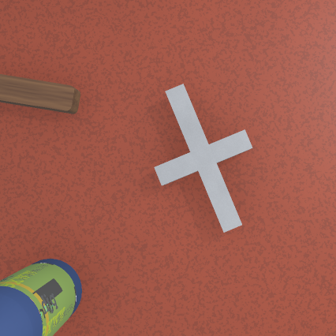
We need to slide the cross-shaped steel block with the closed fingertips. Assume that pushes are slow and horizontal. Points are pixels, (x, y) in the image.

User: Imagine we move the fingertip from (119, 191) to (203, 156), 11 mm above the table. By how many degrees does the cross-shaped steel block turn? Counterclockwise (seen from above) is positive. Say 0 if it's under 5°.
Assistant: 0
